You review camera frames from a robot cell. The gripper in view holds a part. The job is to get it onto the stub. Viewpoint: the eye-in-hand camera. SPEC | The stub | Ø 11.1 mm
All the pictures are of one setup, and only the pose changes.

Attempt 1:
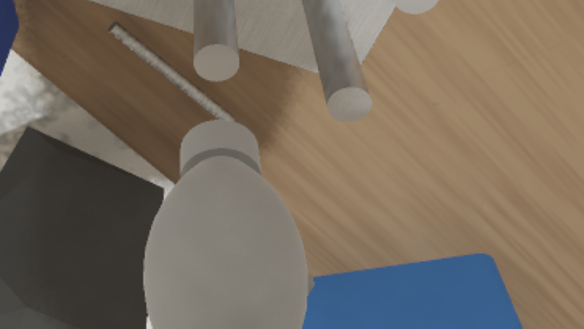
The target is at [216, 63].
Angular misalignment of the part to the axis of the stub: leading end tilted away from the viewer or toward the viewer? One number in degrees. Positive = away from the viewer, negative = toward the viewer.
0
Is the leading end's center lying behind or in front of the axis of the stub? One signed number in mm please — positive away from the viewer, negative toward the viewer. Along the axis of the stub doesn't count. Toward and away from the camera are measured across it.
0
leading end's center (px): [219, 148]

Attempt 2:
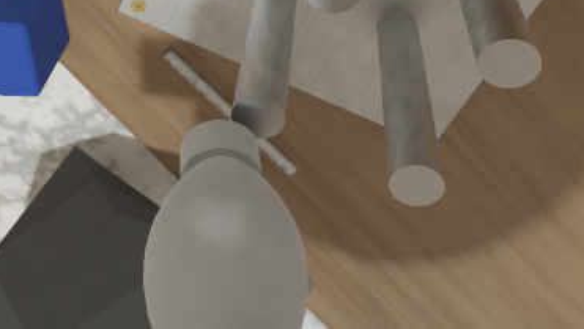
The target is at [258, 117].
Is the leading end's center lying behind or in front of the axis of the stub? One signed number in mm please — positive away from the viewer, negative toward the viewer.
7
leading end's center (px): [219, 148]

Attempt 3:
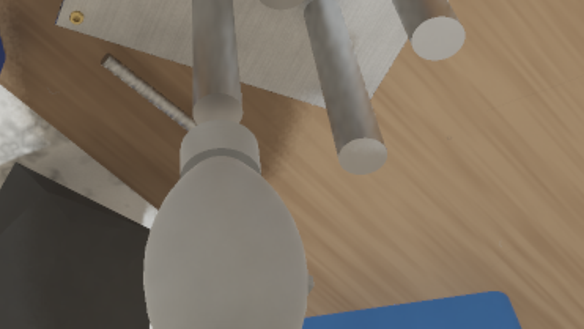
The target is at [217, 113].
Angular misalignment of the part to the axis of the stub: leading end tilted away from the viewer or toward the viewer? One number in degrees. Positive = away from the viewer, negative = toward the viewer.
0
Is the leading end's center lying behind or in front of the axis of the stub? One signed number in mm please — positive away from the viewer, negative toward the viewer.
0
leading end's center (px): [219, 148]

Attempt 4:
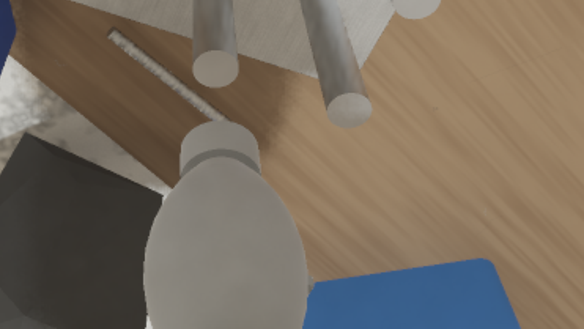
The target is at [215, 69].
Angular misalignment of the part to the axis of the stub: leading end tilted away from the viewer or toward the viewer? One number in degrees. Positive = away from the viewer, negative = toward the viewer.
0
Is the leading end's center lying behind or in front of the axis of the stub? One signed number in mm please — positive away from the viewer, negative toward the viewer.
0
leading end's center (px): [219, 149]

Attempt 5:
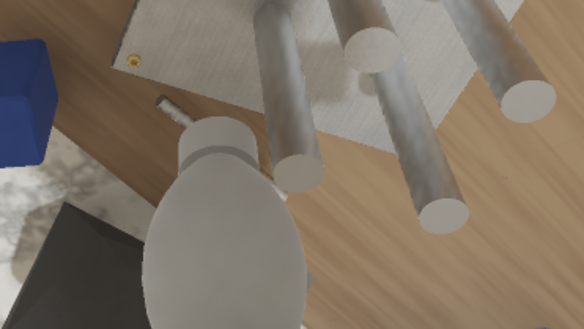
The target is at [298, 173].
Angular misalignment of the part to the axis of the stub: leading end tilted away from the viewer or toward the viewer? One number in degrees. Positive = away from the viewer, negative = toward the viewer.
-1
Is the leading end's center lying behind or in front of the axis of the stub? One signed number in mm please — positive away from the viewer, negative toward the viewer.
-13
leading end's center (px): [217, 144]

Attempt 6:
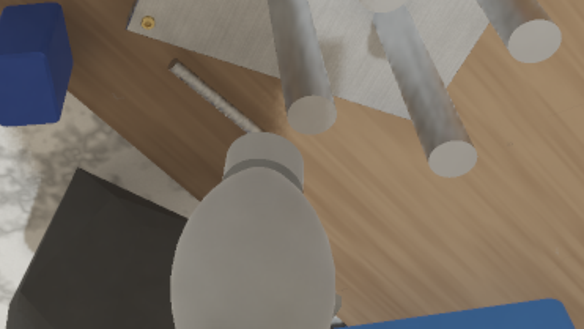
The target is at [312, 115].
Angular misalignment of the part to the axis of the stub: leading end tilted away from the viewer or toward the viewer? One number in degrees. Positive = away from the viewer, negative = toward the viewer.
4
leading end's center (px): [264, 162]

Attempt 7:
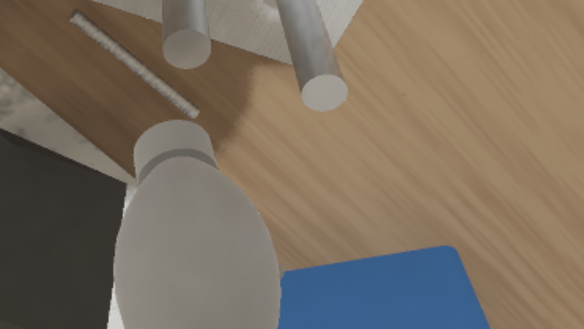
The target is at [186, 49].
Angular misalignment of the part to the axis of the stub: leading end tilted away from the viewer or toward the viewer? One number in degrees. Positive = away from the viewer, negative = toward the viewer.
-1
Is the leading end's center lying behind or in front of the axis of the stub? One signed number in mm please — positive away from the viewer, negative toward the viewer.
8
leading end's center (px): [172, 149]

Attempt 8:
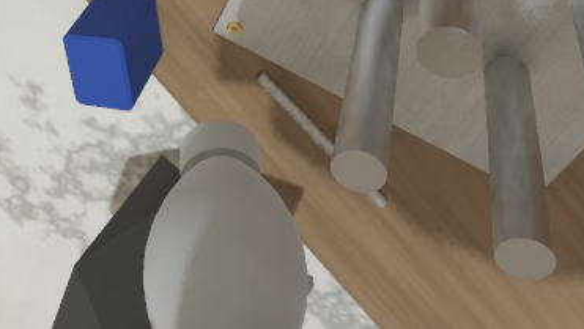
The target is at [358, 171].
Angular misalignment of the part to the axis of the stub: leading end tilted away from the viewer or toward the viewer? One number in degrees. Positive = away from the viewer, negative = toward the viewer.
4
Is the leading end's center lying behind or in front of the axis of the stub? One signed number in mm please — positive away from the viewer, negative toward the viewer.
4
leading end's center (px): [219, 148]
